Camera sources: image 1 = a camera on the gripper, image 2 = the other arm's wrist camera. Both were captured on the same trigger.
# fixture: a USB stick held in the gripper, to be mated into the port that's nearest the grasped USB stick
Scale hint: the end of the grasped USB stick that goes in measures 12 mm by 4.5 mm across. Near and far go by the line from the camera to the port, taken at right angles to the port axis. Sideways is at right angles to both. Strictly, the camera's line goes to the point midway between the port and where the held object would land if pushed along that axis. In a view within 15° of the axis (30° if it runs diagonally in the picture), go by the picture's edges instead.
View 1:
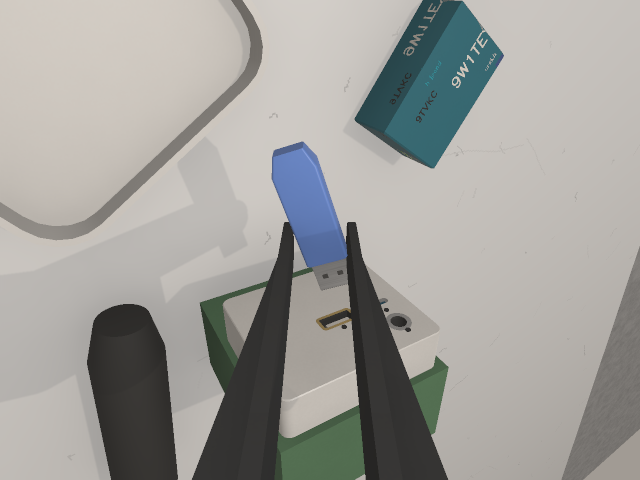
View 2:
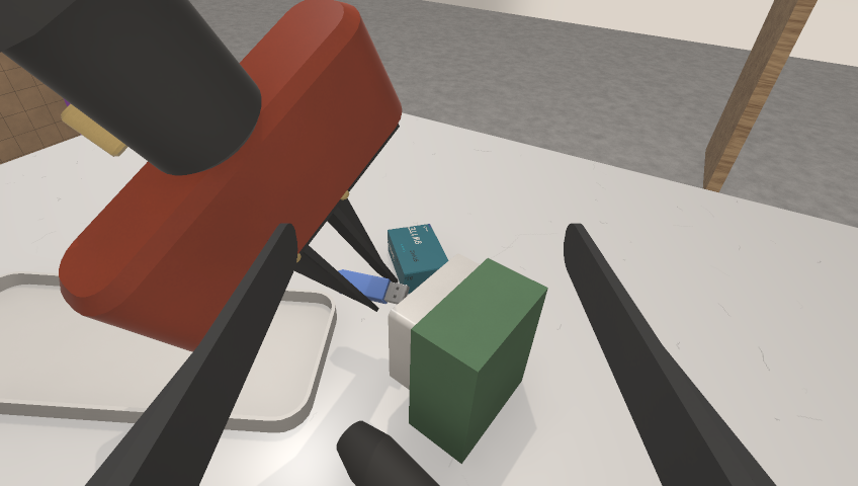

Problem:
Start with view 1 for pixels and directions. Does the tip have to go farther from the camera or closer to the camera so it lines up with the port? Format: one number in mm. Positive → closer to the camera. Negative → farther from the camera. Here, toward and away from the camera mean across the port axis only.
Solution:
0
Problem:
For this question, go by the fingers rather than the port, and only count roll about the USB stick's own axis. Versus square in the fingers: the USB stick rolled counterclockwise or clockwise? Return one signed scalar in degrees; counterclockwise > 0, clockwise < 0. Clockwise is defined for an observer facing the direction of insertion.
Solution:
0.2
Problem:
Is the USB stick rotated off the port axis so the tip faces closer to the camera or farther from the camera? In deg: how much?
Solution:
2.2° farther
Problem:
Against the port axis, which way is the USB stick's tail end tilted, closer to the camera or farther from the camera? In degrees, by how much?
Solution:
2.2° closer
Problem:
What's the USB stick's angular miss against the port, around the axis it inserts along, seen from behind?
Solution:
30.0 degrees clockwise
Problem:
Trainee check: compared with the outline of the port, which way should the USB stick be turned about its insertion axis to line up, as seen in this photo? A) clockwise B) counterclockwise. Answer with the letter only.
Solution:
B
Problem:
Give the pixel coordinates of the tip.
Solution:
(337, 283)
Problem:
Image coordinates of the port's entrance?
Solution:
(336, 318)
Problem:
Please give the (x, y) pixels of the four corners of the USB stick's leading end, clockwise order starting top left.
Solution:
(320, 283), (353, 275), (354, 282), (321, 291)
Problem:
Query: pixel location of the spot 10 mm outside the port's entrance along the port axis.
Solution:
(337, 297)
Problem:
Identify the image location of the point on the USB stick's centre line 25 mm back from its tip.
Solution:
(315, 224)
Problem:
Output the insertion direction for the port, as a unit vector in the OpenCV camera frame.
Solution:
[0.00, 0.86, 0.51]
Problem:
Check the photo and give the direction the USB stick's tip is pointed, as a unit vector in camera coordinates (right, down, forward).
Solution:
[0.30, 0.81, 0.50]
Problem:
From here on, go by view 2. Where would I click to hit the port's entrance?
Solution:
(426, 308)
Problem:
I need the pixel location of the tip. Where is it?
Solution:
(405, 295)
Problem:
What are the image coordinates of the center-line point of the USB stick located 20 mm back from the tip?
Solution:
(376, 289)
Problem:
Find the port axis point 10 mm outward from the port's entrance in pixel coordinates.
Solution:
(413, 300)
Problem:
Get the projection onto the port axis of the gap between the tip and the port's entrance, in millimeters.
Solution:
16
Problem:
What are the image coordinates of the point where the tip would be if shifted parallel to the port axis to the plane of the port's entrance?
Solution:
(426, 308)
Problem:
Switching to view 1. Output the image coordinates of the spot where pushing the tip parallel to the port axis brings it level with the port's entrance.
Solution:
(336, 318)
